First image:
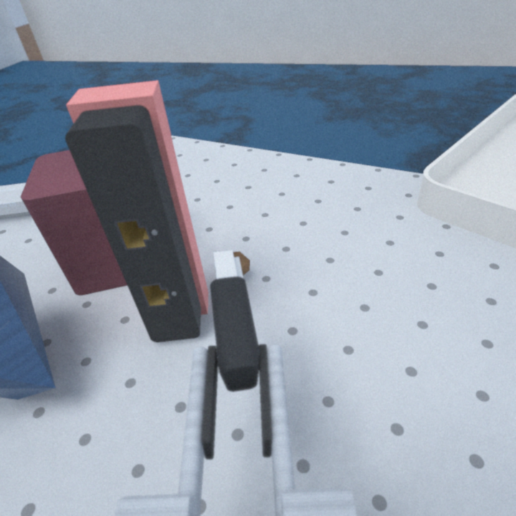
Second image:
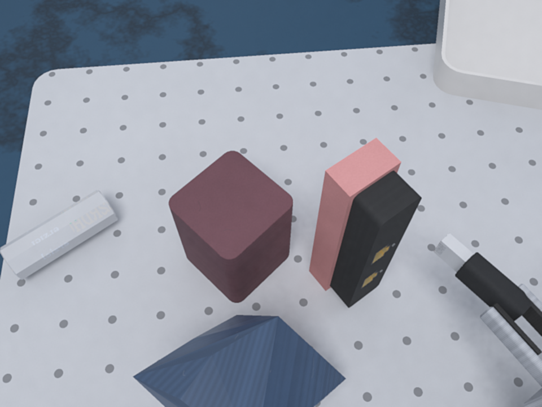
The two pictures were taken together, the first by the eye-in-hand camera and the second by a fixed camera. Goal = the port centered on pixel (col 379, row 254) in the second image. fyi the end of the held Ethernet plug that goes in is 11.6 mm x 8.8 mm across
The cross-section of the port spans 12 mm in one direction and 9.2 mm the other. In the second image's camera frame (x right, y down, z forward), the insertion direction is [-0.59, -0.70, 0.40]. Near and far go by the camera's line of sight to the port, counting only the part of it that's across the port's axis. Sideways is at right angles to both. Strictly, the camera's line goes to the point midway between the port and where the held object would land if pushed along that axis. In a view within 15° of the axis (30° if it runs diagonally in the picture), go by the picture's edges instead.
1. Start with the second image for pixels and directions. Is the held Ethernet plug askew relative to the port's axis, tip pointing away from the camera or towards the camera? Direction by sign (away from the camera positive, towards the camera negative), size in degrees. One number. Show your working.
If it were straight, the held Ethernet plug would be seen about 82° from end-on
It's seen about 84° from end-on
Its tail end leans 84 - 82 = 2° away from the camera, so its tip points towards the camera
Answer: -2
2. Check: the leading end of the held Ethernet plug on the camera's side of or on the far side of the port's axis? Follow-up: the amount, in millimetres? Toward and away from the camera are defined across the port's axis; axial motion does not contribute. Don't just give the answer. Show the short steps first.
The second image: tip at (441, 242), port at (379, 254)
The first image: tip at (223, 263), port at (131, 234)
Let g be the gap along the axis, d the offset away from the second image's camera, and s the offset to the right in the second image
s ≈ 25.1 mm
In the second image it looks 15.2 mm out along the axis: 0.98 g + 0.2 d - 0.01 s = 15.2
In the first image it looks 33.2 mm across the axis (right is positive): 0.82 d + 0.58 s = 33.2
Solving: g = 11.1 mm, d = 22.7 mm
Answer: 22.7 mm to the far side
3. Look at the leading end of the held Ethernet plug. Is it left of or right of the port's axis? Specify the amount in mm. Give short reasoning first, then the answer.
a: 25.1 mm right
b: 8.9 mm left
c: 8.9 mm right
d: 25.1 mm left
Tip at (441, 242), port at (379, 254)
Gap along the axis ≈ 11.1 mm
Pushed straight in, it lands at (425, 226)
Its miss has a component of 52.4 px right
Scale that way ≈ 2.09 px/mm
Offset = 52.4 / 2.09 = 25.1 mm
Answer: a
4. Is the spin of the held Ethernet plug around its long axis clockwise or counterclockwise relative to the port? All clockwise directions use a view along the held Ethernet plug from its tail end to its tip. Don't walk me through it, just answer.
Clockwise
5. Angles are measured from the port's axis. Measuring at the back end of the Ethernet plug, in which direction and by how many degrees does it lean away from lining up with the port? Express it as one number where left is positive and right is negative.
-4°
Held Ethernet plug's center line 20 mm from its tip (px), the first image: (230, 303)
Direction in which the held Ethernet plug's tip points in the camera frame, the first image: [-0.17, -0.64, 0.75]
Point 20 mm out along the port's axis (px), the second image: (409, 287)
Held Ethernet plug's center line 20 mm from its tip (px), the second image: (473, 270)
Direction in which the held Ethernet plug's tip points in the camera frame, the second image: [-0.66, -0.65, 0.36]
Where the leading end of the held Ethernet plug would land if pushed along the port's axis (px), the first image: (223, 244)
